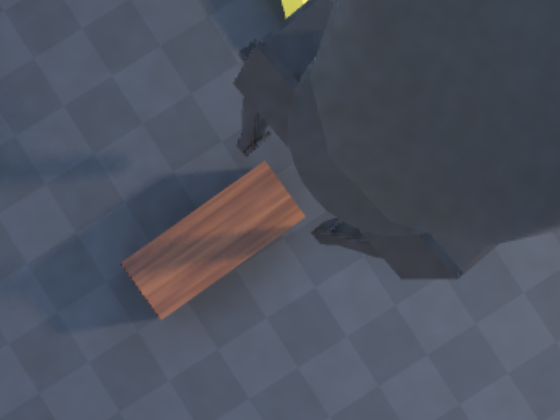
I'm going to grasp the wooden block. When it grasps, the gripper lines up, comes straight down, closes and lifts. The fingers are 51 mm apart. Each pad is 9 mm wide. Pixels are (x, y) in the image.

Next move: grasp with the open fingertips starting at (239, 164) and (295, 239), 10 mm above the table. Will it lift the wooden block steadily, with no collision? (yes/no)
yes
